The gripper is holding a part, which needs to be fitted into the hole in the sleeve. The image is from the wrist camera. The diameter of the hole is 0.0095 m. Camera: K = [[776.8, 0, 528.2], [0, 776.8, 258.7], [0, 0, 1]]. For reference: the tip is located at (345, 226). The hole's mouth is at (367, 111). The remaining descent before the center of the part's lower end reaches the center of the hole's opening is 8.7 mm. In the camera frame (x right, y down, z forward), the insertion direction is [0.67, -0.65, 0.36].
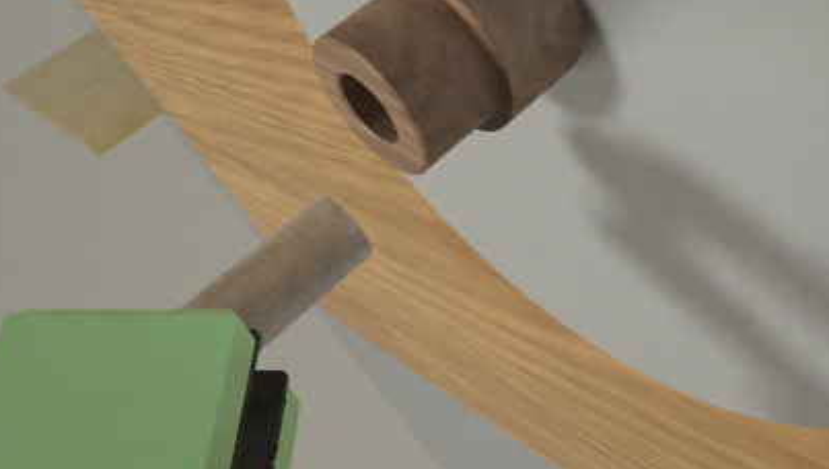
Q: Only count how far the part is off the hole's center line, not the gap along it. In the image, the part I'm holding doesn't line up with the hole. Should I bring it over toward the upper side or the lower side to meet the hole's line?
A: upper

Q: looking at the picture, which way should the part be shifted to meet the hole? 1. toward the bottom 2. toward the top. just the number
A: 2

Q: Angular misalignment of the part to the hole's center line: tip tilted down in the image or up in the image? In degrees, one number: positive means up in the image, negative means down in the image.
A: 0

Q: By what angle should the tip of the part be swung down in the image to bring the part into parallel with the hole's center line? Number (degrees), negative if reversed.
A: 0

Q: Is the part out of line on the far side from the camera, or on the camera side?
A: On the far side from the camera, 8.0 mm.

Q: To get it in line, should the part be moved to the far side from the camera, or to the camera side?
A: To the camera side, 8.0 mm.
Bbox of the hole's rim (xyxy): [338, 75, 396, 145]
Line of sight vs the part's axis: 76°
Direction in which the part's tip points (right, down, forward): [0.66, -0.64, 0.38]
